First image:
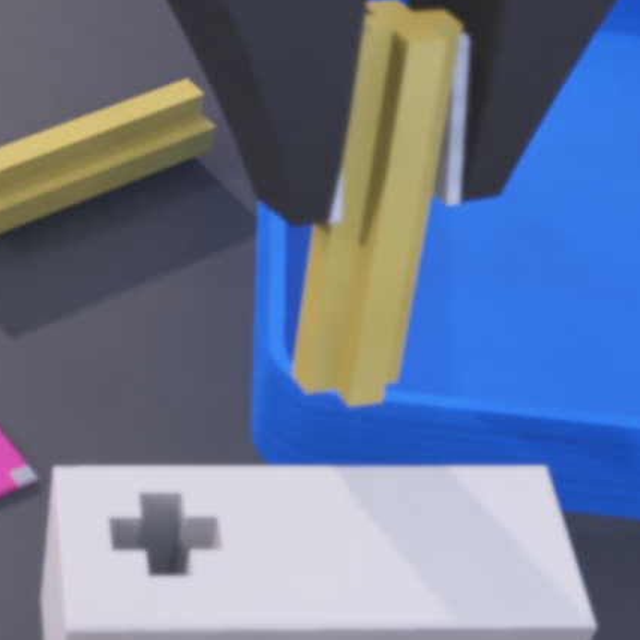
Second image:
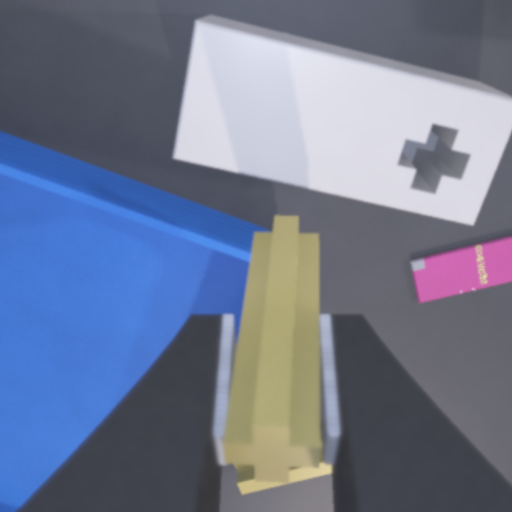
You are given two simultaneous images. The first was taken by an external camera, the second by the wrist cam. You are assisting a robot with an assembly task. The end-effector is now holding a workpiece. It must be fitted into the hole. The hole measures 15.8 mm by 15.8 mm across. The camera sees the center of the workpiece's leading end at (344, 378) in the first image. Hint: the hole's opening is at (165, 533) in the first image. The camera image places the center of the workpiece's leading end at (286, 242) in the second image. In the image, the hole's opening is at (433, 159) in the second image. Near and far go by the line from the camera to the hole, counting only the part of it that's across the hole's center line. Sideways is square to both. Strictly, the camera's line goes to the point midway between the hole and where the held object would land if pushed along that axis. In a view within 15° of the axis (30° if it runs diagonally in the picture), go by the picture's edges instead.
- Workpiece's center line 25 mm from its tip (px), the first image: (368, 228)
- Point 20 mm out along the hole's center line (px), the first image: (181, 435)
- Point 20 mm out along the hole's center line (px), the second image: (459, 187)
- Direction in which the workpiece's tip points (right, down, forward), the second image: [0.06, -0.59, 0.80]
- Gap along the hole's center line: 6 mm
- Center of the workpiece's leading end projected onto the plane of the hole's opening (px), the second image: (286, 232)
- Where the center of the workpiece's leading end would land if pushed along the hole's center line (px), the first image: (337, 406)

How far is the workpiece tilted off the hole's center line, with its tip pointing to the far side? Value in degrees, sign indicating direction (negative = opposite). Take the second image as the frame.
-10.2

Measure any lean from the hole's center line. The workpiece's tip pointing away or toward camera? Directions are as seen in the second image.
toward

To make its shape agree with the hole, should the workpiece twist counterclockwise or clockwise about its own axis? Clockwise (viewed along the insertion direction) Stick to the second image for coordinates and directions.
Clockwise

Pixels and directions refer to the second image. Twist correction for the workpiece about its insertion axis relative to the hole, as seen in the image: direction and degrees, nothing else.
clockwise 13.2°

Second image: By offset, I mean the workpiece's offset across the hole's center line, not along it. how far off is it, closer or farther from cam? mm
farther, 3 mm

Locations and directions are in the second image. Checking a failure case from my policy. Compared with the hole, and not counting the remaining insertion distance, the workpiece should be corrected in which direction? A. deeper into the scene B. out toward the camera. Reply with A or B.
B

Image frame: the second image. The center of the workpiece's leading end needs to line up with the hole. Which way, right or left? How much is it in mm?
38 mm right

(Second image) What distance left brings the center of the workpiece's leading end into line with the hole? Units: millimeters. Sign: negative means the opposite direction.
-38

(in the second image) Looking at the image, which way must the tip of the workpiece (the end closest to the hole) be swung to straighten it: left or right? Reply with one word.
left

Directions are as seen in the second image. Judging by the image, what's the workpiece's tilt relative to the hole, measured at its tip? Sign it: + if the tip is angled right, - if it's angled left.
7.9°

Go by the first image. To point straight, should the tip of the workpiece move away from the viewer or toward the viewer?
away

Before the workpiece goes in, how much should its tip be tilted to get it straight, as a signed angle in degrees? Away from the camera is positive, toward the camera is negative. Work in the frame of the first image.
+12.5°

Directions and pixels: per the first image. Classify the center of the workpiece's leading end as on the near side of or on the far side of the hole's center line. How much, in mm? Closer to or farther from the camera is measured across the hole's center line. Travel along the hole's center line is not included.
32 mm to the far side

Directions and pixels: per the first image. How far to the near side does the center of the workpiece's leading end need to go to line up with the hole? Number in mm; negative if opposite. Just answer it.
+32
